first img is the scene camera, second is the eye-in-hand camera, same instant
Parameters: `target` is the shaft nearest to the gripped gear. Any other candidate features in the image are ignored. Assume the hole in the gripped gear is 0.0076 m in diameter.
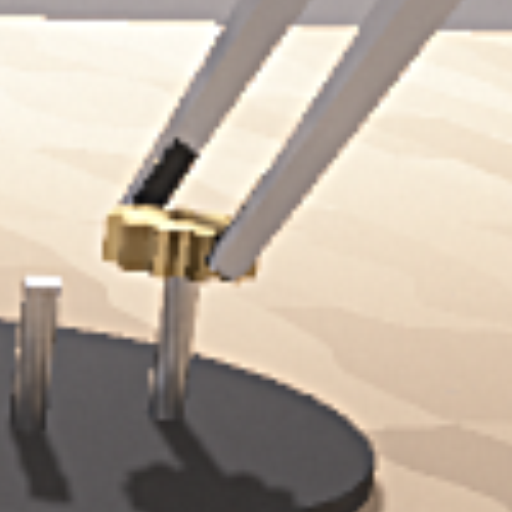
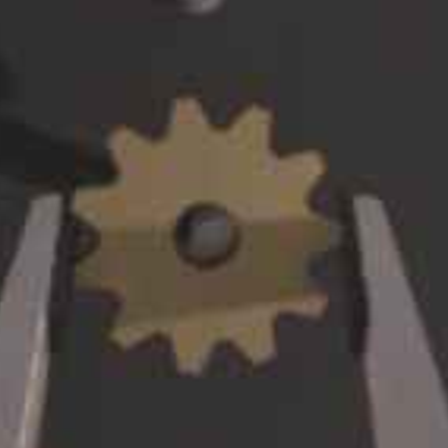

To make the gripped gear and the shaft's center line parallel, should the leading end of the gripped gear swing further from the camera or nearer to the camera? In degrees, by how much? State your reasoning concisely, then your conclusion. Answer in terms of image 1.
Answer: If it were straight, the gripped gear would be seen about 77° from end-on
It's seen about 80° from end-on
Its rear end leans 80 - 77 = 3° further from the camera, so its leading end points nearer to the camera
Answer: 3° further
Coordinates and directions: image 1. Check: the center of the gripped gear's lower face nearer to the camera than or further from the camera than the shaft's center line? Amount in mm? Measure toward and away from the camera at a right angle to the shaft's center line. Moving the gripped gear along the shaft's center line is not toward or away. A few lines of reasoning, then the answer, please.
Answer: Leading end at [178, 267], shaft at [183, 273]
Gap along the axis ≈ 2.0 mm
Pushed straight on, it lands at [177, 276]
Its miss has a component of 3.6 px nearer to the camera
Scale that way ≈ 1.12 px/mm
Offset = 3.6 / 1.12 = 3.2 mm
Answer: 3.2 mm nearer
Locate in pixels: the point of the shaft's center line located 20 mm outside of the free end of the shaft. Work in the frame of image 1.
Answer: [195, 174]
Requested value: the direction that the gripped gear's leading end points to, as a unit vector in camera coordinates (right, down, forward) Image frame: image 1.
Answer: [-0.11, 0.96, 0.25]
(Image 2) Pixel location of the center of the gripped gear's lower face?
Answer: [203, 226]
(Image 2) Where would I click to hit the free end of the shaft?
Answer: [220, 247]
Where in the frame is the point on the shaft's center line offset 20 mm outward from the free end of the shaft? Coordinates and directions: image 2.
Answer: [222, 265]
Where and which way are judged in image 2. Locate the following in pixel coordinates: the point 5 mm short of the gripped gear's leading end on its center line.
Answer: [204, 231]
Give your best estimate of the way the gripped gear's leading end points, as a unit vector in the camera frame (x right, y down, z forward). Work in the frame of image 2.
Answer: [-0.03, -0.02, 1.00]
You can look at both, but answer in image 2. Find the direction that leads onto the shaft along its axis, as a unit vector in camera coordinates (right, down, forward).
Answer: [0.01, 0.01, 1.00]
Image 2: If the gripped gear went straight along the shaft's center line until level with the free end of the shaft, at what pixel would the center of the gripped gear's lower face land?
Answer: [203, 225]
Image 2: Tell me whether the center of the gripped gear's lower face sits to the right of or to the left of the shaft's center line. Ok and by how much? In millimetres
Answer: 2.1 mm left
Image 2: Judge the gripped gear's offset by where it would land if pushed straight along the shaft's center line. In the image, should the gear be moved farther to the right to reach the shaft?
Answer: Yes
